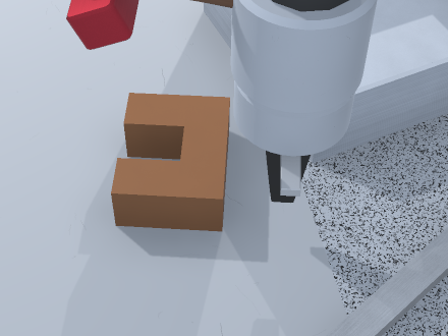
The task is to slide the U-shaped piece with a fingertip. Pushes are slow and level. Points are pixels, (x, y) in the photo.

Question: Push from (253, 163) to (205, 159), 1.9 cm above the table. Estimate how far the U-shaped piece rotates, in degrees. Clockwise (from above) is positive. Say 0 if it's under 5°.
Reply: 0
